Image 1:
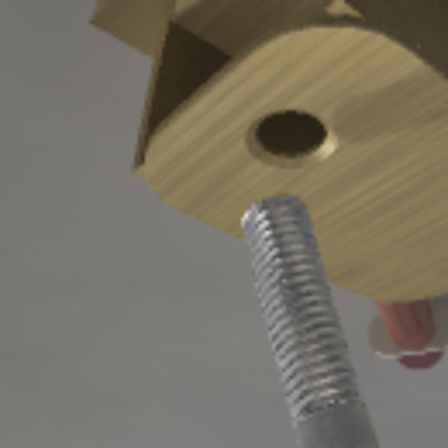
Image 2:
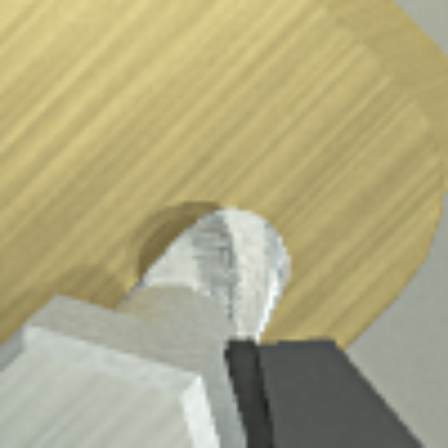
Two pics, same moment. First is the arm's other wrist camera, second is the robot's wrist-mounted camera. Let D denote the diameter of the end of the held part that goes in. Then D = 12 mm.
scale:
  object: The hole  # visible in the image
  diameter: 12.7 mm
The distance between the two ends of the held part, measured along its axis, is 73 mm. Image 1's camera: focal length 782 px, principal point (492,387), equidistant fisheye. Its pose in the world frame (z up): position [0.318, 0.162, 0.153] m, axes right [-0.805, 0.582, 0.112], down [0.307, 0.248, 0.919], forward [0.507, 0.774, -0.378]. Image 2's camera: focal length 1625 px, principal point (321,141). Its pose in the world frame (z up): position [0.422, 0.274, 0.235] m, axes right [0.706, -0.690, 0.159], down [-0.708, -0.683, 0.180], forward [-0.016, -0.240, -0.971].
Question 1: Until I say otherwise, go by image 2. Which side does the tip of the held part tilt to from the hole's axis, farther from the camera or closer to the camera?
Farther

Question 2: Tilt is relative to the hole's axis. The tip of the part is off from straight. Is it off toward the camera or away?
away

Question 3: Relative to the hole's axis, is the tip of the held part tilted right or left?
Right

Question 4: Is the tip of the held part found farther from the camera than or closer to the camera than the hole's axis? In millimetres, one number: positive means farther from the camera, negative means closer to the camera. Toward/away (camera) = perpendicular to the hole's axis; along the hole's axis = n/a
-3

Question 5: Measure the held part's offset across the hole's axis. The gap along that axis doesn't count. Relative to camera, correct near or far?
Far

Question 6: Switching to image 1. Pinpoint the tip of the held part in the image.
(274,213)

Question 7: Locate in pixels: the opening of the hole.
(291,140)

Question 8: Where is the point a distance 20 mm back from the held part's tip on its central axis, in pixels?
(301,315)

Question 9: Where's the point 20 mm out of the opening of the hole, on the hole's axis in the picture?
(288,233)

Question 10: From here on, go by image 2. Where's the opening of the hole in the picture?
(195,272)

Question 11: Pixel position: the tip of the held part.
(232,263)

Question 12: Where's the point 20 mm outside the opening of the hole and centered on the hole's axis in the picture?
(211,324)

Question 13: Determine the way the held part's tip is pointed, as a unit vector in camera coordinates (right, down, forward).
[0.08, -0.12, 0.99]

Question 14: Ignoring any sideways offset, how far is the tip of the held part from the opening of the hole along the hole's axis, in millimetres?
13 mm

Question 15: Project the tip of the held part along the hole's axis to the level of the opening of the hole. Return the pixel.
(220,234)

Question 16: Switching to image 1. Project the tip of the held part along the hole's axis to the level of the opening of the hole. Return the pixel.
(276,156)

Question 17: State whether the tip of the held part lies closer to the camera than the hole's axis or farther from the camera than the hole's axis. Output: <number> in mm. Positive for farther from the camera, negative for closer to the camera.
5
